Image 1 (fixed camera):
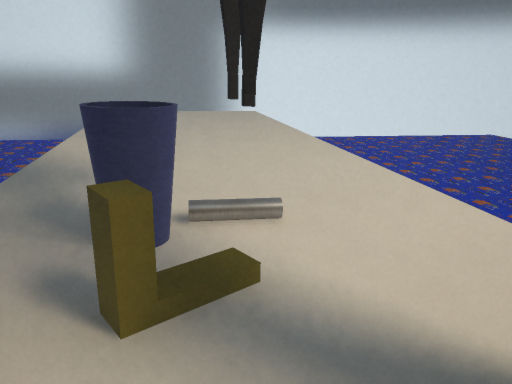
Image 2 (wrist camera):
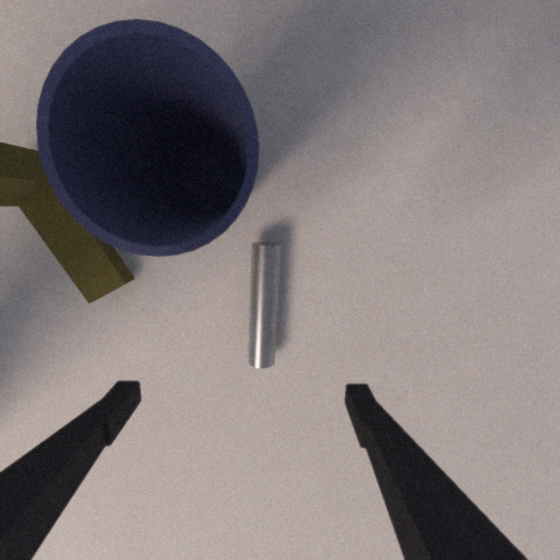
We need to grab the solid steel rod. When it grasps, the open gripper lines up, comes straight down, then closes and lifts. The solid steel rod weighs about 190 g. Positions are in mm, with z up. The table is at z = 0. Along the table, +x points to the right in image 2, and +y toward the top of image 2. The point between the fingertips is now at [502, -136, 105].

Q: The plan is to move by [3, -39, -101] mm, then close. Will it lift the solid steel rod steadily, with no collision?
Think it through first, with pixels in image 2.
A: Open fingertips: [210, 356] and [315, 357]
Their height above the table: 4 mm
Way in: clear.
The fingers overlap it by 15 mm from their tips.
Width at the pads: 18 mm
Once gripped, the pads press on it head-on.
Weight: about 190 g
Center of mass: [263, 305], 41 mm horizontally from the middle of where it's gripped
The pads can hold that.
Answer: Yes
